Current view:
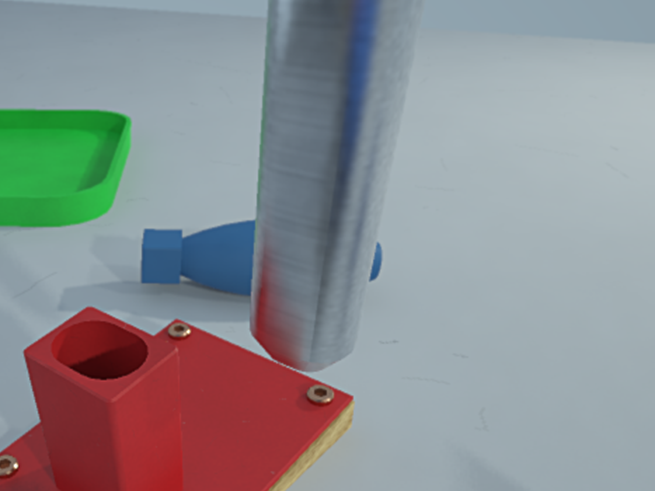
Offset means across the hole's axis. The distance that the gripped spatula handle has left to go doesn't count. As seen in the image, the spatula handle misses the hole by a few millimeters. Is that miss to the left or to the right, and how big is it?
To the right, 31.6 mm
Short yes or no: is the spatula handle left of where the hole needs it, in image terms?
No
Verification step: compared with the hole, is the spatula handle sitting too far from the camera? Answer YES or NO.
NO
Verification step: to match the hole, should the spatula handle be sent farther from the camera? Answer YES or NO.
YES
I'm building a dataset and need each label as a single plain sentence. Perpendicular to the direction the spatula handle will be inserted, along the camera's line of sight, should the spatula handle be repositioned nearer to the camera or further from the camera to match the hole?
It should be repositioned further from the camera.
